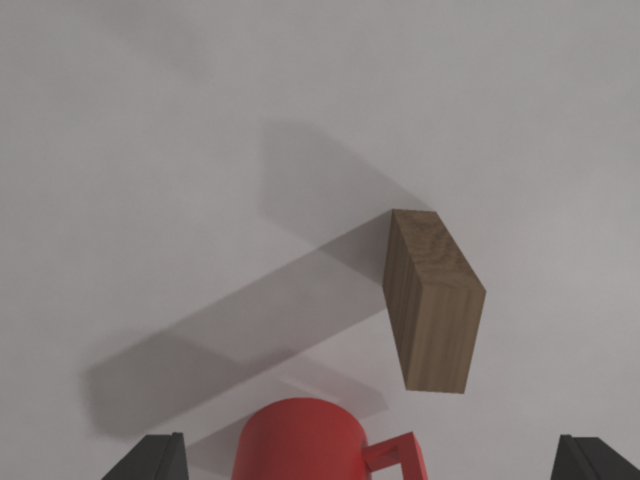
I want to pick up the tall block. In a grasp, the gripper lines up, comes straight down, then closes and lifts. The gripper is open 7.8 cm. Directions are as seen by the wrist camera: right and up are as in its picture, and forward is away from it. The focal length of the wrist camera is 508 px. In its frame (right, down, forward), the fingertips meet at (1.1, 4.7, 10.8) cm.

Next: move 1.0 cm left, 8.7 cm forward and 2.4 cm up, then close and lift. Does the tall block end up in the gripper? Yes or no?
No

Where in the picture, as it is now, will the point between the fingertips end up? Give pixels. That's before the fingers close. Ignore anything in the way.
(320, 298)

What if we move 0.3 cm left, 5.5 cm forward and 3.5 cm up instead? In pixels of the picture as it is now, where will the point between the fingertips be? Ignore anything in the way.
(342, 277)

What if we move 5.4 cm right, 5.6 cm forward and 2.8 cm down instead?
(521, 469)

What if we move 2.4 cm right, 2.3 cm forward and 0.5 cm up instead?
(455, 402)

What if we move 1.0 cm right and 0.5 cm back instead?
(422, 469)

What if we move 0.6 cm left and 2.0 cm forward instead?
(338, 424)

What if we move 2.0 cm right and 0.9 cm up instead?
(465, 417)
